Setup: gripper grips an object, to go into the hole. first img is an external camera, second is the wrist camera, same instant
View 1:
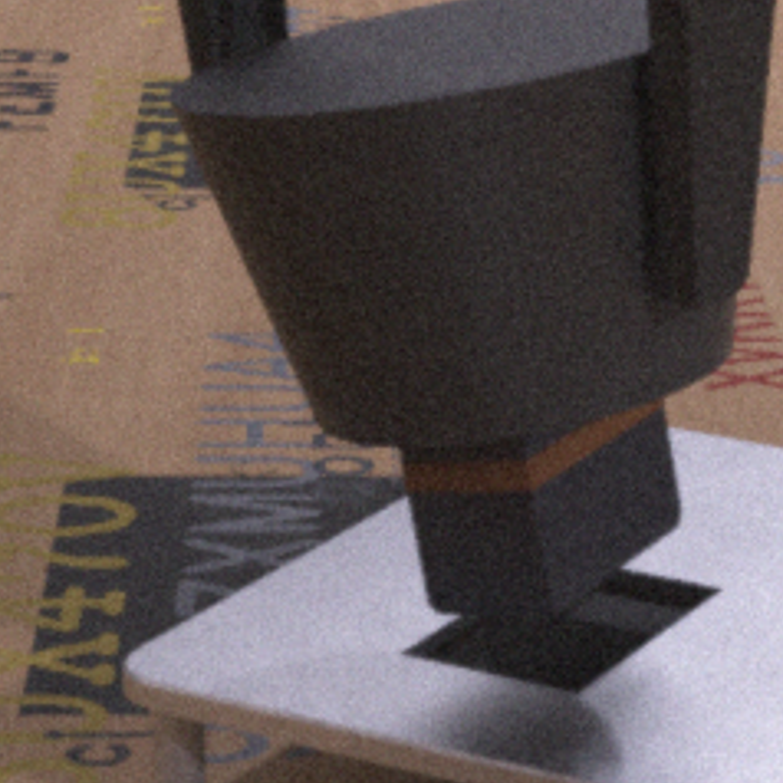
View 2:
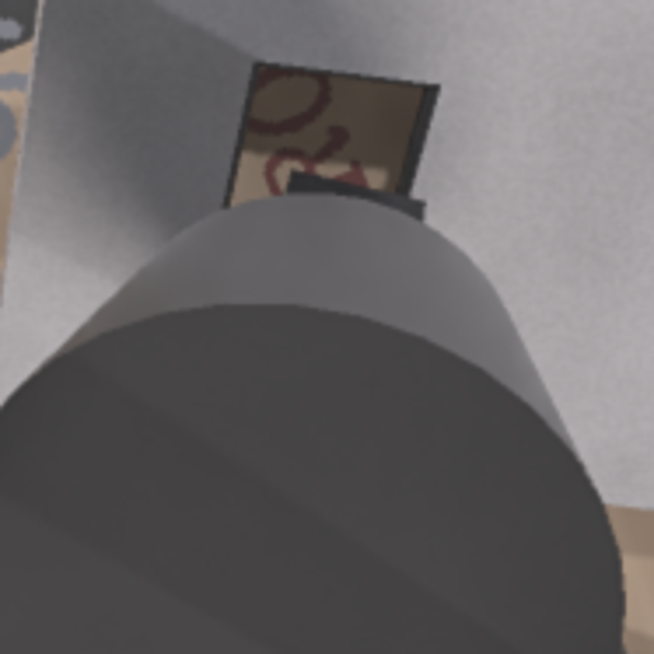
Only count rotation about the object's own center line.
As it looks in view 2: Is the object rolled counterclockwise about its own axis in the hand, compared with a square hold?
Yes

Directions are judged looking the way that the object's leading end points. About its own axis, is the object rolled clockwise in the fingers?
No

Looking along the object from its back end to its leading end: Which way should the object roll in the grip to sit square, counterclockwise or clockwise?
Clockwise
